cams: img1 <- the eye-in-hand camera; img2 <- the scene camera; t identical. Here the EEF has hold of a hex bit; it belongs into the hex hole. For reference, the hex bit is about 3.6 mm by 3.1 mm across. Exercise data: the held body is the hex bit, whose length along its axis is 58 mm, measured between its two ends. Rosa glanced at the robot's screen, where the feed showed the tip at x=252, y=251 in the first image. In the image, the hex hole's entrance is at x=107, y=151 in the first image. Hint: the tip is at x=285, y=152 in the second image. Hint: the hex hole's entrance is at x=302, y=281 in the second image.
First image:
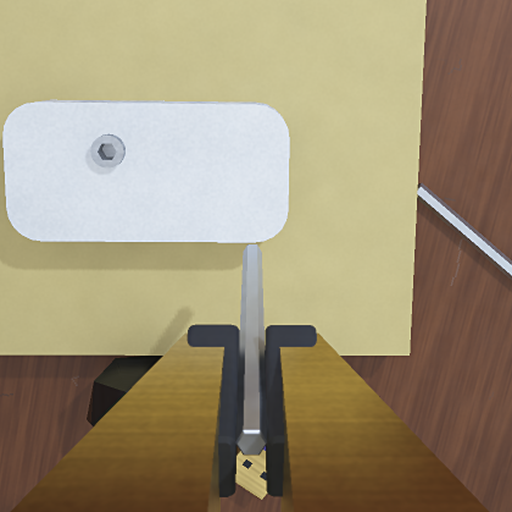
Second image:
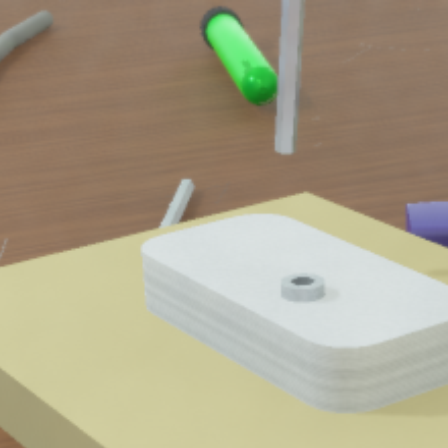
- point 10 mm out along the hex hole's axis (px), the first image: x=95, y=158
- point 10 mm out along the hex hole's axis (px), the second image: x=301, y=215

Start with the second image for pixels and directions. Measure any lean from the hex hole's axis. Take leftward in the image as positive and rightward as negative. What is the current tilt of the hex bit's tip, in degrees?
5°

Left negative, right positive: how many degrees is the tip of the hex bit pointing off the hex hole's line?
-5°
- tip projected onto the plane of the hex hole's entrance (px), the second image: x=286, y=208

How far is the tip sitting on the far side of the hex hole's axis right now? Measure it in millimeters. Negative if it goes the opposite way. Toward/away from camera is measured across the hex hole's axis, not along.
33.9

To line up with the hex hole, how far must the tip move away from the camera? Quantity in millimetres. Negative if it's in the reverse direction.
-33.9
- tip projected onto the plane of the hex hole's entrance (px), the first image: x=252, y=239

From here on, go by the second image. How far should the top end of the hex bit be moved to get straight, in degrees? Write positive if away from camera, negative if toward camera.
-3°

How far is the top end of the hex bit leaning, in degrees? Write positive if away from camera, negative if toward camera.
+3°

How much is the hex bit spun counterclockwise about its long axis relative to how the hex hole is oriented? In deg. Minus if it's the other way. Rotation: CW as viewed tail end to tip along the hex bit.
0

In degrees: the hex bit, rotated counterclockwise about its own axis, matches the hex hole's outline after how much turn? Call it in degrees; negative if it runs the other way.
0
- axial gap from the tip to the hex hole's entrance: 9.6 mm

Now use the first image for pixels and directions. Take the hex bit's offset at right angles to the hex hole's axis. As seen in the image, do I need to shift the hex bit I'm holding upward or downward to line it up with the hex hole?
upward

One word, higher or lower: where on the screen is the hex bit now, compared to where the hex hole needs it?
lower

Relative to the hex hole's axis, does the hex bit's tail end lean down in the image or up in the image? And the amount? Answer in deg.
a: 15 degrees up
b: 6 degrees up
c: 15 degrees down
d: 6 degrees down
d

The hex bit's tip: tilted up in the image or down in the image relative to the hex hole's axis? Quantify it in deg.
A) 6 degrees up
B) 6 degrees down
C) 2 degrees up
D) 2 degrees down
A
